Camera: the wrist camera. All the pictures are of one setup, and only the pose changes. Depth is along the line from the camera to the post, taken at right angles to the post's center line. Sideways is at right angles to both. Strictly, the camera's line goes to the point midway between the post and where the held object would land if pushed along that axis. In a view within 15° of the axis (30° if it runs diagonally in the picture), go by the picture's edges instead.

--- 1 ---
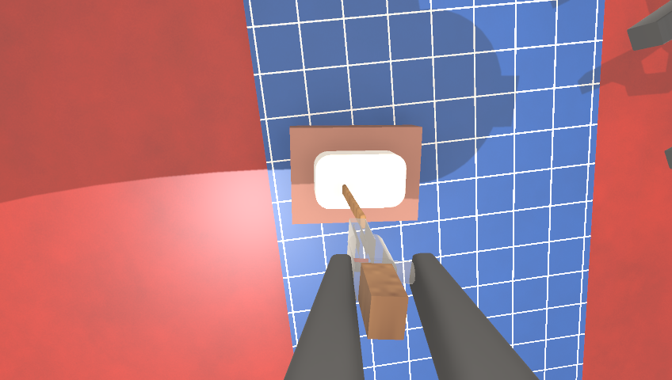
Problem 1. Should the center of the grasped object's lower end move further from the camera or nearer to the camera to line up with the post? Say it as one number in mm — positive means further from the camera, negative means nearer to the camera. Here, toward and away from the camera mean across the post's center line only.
2.8

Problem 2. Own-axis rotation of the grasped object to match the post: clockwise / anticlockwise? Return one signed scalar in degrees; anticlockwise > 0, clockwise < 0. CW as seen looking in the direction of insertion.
4

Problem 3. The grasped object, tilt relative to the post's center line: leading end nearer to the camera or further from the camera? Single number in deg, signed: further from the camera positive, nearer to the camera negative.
1

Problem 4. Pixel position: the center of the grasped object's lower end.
(356, 230)

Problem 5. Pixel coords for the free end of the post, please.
(363, 222)

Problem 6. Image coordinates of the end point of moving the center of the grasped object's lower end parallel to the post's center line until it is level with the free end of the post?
(351, 221)

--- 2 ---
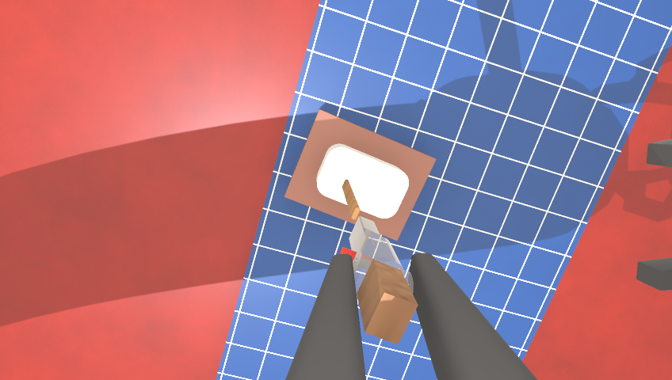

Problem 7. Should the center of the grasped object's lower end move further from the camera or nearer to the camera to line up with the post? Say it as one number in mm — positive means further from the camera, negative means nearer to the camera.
-0.1

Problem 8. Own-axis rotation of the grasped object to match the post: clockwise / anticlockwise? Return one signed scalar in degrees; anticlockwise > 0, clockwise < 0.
0

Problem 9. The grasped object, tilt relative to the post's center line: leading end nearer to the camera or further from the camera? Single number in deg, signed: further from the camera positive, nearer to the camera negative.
0

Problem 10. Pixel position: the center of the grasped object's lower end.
(361, 230)

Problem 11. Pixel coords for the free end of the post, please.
(355, 214)

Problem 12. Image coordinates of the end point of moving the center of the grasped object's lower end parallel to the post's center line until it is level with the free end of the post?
(355, 214)

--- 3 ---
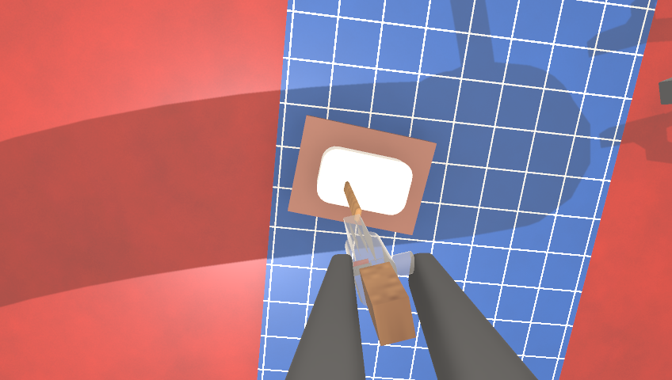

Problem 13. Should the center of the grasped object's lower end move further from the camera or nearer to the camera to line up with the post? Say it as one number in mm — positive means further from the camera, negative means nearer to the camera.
-0.6

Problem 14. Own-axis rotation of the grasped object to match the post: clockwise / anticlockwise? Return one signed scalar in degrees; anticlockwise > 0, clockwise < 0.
-24

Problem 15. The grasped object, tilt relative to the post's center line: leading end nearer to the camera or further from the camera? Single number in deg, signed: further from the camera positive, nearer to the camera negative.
-4

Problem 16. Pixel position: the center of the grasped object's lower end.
(353, 227)

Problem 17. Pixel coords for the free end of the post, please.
(358, 215)

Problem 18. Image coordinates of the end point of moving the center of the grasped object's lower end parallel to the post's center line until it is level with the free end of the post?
(351, 219)
